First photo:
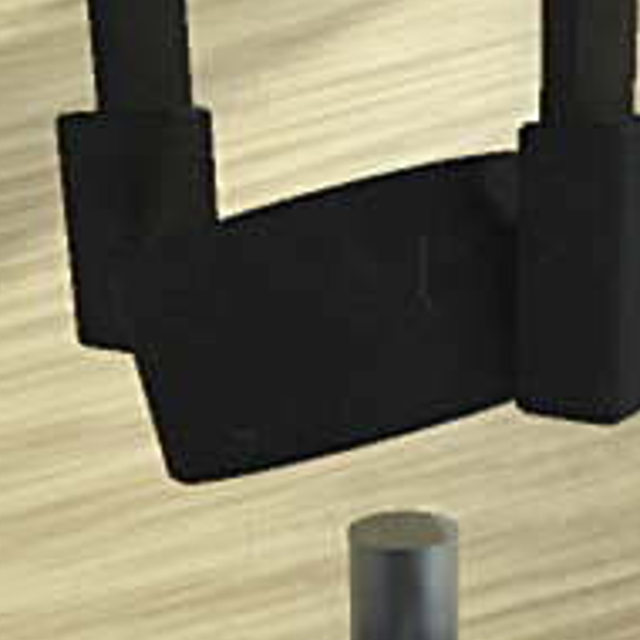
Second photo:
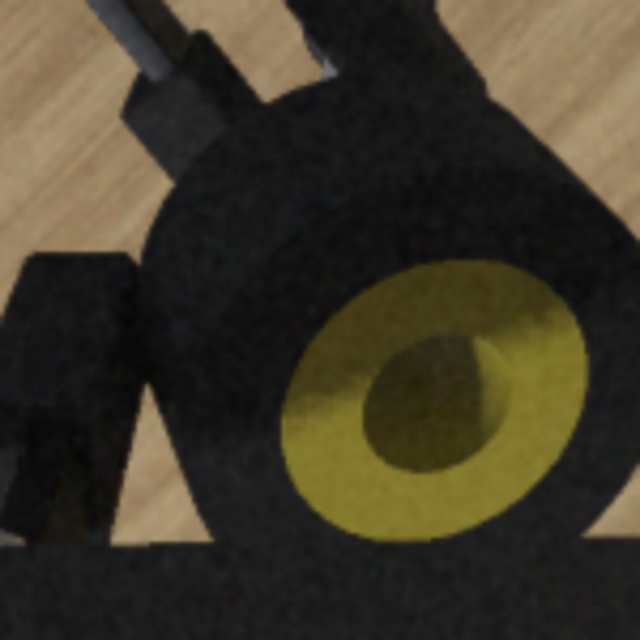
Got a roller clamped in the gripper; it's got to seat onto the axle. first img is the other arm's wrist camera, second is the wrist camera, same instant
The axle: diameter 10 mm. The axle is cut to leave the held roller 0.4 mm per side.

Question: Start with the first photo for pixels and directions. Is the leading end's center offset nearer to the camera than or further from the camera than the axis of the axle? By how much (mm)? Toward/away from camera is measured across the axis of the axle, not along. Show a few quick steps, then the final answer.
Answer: The first photo: leading end at (376, 427), axle at (403, 529)
The second photo: leading end at (356, 279), axle at (368, 269)
Let g be the gap along the axis, d the offset away from the first photo's camera, and s the offset to the right in the first photo
s ≈ -2.2 mm
In the first photo it looks 8.5 mm out along the axis: 0.94 g + 0.34 d = 8.5
In the second photo it looks -0.9 mm across the axis (right is positive): 0.6 d - 0.8 s = -0.9
Solving: g = 10.6 mm, d = -4.4 mm
So: Nearer, 4.4 mm
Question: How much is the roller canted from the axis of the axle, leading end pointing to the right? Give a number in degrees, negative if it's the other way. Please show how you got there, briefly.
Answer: Leading end at (376, 427)
10 mm back along its center line: (343, 310)
If it were straight, that would be at (373, 308)
The difference has a component of 30.1 px to the left
At about 12.27 px/mm, that's 30.1 / 12.27 = 2.5 mm
Its back end leans asin(2.5 / 10) = 14° that way, so its leading end points to the right
So: 14
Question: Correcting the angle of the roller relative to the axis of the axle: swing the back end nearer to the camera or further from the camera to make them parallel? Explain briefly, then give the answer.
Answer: If it were straight, the roller would be seen about 74° from end-on
It's seen about 86° from end-on
Its back end leans 86 - 74 = 12° further from the camera, so its leading end points nearer to the camera
So: Nearer
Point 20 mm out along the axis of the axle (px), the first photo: (399, 305)
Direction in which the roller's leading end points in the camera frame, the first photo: [0.26, 0.96, 0.13]
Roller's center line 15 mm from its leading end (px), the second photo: (423, 381)
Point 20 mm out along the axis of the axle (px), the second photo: (368, 400)
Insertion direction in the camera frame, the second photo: [0.02, -0.38, 0.93]
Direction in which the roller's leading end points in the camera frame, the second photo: [-0.30, -0.37, 0.88]
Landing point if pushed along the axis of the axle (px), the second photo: (357, 217)
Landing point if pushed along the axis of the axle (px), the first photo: (379, 547)
